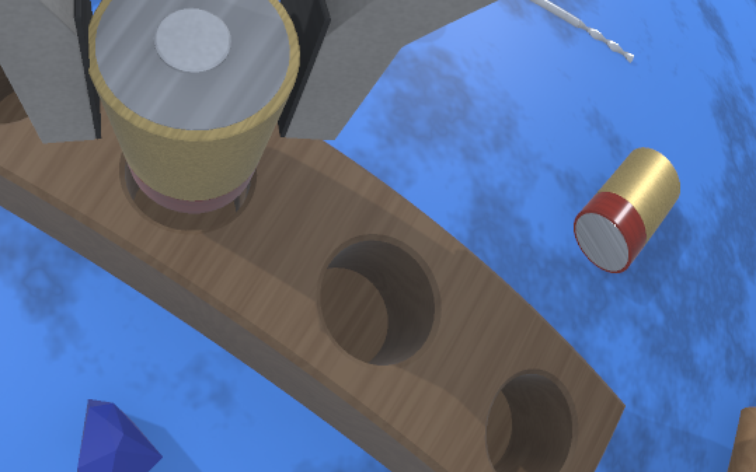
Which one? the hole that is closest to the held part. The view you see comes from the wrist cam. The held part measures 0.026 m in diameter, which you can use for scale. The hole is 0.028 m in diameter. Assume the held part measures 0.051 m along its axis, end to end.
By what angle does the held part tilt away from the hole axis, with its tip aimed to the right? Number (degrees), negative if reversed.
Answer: 1.2
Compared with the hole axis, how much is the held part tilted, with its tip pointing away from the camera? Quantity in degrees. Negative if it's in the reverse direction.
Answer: 8.0
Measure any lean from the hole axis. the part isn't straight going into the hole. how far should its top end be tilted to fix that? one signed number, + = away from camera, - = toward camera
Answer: +8.0°
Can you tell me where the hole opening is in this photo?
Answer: (188, 169)
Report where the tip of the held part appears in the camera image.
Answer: (191, 152)
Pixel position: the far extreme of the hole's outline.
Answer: (193, 114)
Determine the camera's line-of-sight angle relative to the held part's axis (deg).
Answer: 16.1°
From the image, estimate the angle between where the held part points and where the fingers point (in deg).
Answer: 14.4°
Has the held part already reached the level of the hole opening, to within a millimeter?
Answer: no
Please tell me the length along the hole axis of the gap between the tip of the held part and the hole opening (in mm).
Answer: 10.5 mm
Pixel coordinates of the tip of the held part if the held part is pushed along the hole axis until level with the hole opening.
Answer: (189, 171)
